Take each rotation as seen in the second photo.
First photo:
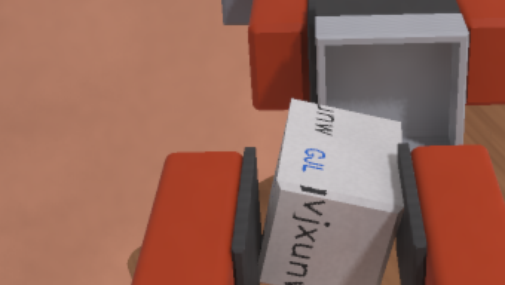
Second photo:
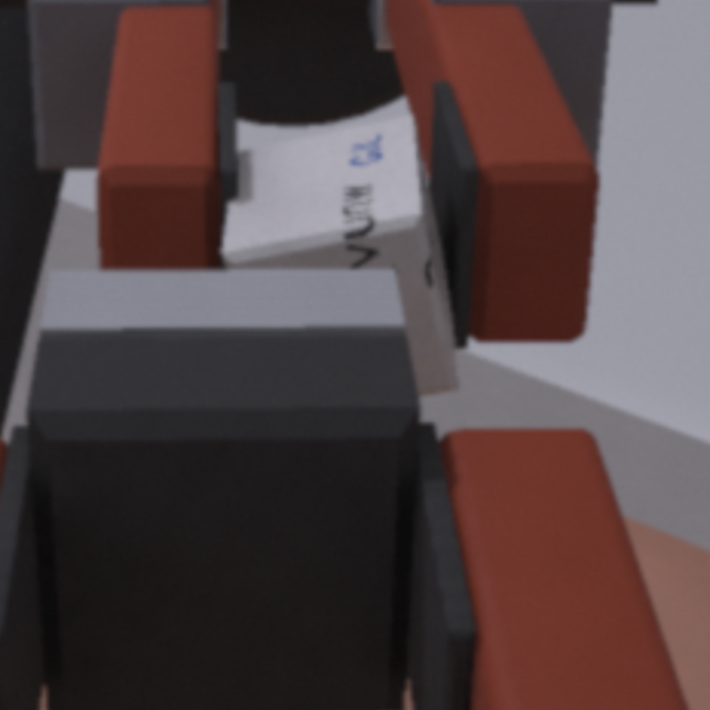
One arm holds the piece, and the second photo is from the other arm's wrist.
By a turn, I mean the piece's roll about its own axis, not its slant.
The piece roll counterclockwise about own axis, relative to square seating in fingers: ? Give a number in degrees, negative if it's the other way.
14
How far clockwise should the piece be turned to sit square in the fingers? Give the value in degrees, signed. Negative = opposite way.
14
